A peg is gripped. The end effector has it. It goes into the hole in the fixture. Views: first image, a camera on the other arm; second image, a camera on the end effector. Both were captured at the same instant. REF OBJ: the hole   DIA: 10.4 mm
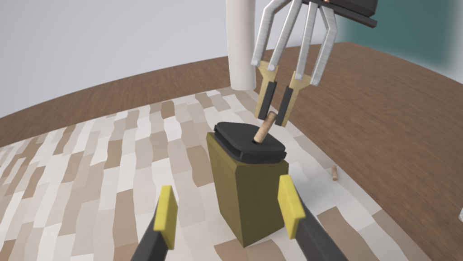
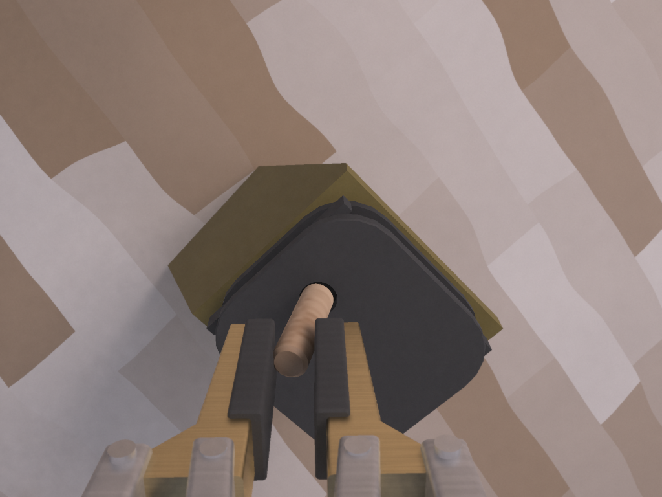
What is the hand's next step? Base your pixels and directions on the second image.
Swing the peg's tail end 12 degrees right, pivoting on its tip. Shift the peg 2 mm away from the camera. Then push it straight in.
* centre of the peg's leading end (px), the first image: (257, 141)
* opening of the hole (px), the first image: (256, 142)
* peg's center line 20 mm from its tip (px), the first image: (267, 123)
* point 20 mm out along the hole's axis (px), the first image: (263, 123)
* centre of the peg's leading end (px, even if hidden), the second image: (318, 296)
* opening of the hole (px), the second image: (318, 299)
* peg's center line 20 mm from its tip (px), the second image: (300, 336)
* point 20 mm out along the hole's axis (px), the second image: (318, 337)
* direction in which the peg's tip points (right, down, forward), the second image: [0.19, -0.42, 0.89]
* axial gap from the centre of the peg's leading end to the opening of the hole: 3 mm
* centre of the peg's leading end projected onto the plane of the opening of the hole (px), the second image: (318, 292)
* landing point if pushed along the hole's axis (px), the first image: (256, 143)
